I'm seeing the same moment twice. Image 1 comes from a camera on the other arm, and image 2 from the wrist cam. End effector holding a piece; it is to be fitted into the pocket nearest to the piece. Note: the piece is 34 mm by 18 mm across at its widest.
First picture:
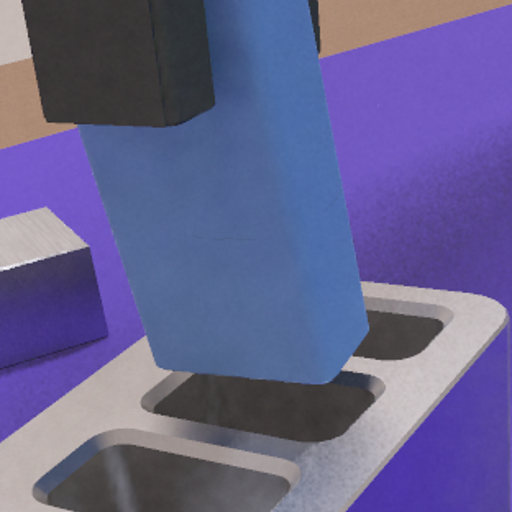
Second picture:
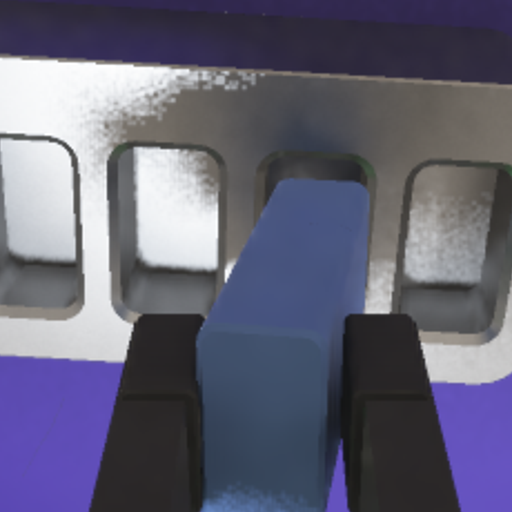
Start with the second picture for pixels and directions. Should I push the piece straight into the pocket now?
No. Tilt the piece's back end 7° to the right and 2° away from the viewer, pivoting on its tip. Roll it 3° clockwise, as seen from its back end. Shift the piece 2 mm to the left. Then push it straight in.

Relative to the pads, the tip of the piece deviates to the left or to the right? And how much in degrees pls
Right, 9°
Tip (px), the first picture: (261, 349)
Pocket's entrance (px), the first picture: (261, 393)
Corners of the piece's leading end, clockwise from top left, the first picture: (203, 318), (368, 329), (328, 385), (157, 369)
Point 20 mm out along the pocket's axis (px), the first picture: (245, 283)
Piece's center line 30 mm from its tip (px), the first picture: (218, 181)
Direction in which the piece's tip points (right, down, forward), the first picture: [0.21, 0.76, 0.62]
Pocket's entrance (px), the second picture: (311, 248)
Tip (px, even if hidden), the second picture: (320, 264)
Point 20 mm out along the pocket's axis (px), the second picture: (310, 291)
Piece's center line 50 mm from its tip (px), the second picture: (280, 382)
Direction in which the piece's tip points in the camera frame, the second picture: [0.16, -0.46, 0.87]
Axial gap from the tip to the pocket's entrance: 7 mm
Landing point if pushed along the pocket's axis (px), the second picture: (320, 249)
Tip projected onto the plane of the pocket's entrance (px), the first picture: (267, 388)
